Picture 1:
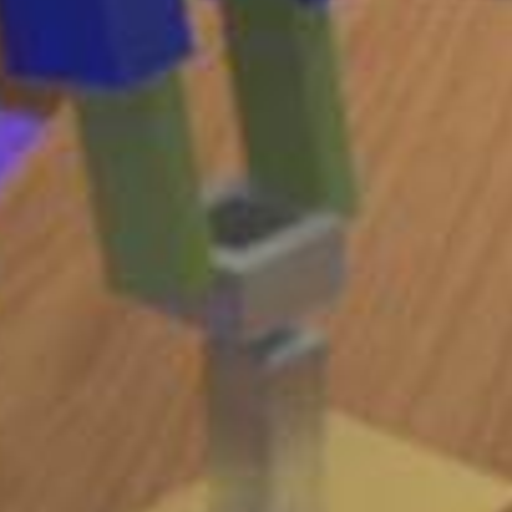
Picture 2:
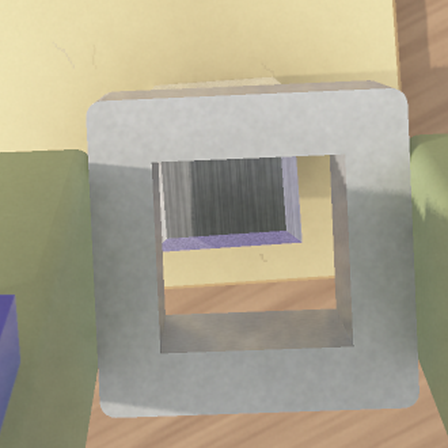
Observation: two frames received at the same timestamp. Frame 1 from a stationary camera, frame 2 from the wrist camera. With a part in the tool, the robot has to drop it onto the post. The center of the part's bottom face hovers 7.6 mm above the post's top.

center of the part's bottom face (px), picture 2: (246, 227)
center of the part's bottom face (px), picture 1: (237, 296)
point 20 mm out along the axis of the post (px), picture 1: (262, 248)
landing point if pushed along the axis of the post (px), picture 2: (244, 217)
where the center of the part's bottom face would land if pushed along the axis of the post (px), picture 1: (237, 327)
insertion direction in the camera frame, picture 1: [0.04, 0.90, 0.43]
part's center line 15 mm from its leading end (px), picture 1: (235, 234)

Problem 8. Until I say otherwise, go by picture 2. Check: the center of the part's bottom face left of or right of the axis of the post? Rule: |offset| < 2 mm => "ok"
right

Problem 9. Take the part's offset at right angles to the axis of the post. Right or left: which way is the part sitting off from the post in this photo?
right
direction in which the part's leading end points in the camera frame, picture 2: [0.04, -0.03, 1.00]
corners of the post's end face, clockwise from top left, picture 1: (215, 333), (260, 308), (313, 328), (268, 354)
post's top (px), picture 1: (264, 331)
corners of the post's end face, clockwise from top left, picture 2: (157, 119), (277, 110), (286, 230), (166, 238)

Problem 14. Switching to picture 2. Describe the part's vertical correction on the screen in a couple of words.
Move it up
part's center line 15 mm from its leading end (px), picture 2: (251, 249)

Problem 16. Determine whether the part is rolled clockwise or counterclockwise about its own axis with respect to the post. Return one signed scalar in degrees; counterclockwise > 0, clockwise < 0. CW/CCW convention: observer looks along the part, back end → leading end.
-2

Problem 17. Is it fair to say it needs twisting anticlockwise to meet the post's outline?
Yes
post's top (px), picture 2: (222, 175)
